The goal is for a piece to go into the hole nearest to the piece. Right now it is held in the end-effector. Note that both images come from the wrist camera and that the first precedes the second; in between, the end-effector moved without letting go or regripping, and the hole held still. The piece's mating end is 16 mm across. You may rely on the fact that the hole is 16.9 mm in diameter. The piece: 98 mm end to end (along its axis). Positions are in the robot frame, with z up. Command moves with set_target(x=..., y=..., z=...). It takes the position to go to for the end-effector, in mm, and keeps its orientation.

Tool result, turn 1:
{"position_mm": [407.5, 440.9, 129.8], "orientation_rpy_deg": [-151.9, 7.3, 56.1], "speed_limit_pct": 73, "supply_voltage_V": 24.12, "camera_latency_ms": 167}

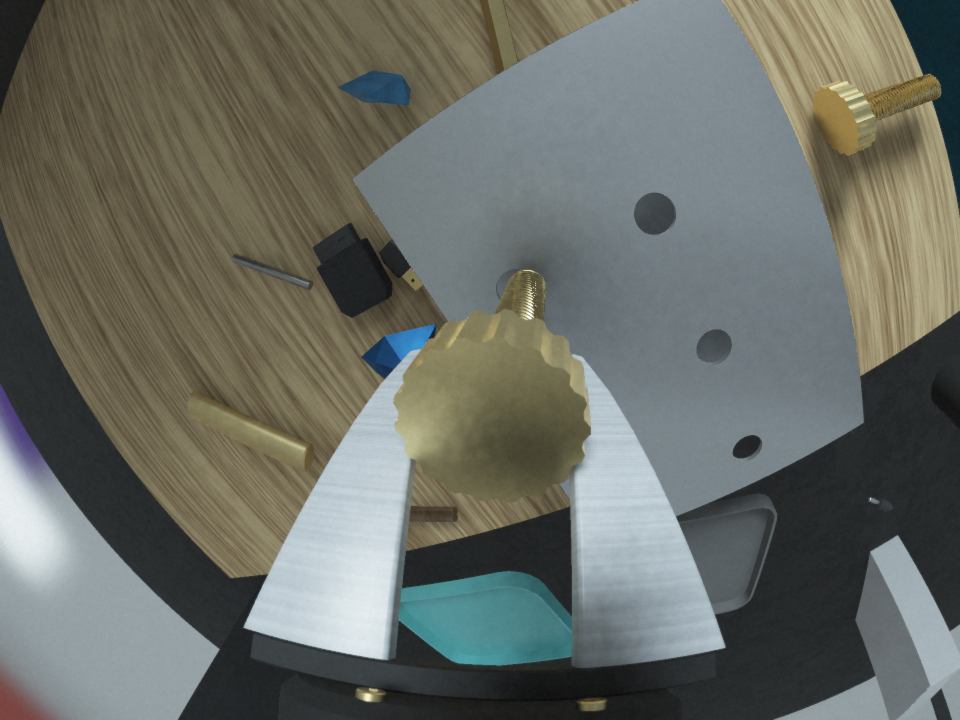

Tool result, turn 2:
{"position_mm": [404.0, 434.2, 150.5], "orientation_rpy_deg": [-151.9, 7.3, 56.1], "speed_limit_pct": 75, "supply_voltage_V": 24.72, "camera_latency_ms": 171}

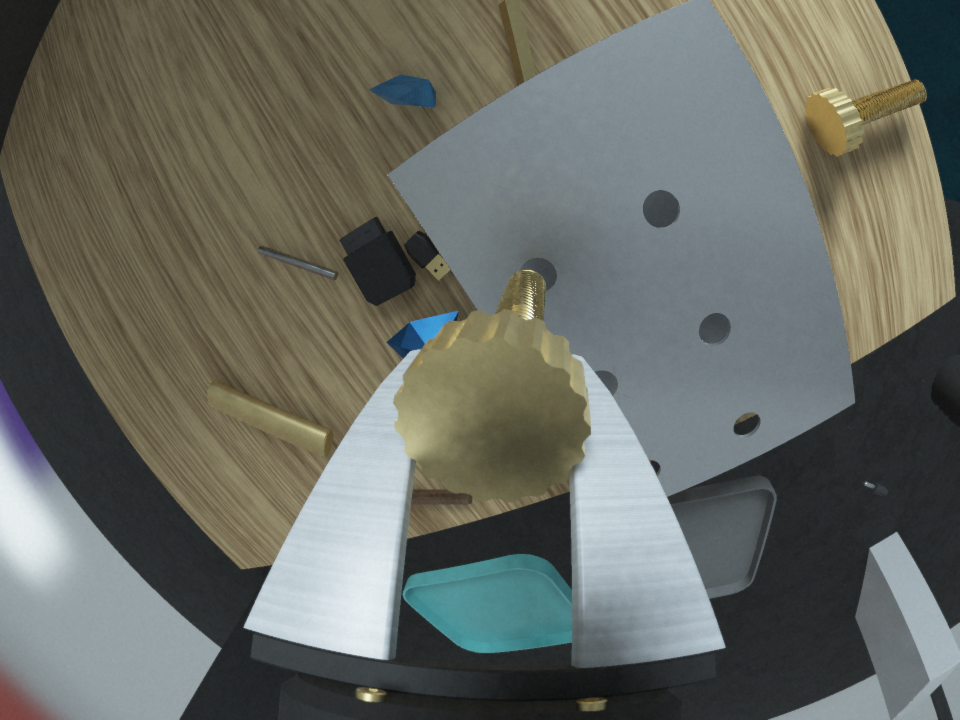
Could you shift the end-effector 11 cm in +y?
set_target(x=404.0, y=544.2, z=150.5)
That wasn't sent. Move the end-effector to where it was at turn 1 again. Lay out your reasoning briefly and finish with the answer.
Now at [404.0, 434.2, 150.5]
Move by [3.5, 6.7, -20.7]
x: 404.0 + 3.5 = 407.5
y: 434.2 + 6.7 = 440.9
z: 150.5 - 20.7 = 129.8
So: set_target(x=407.5, y=440.9, z=129.8)
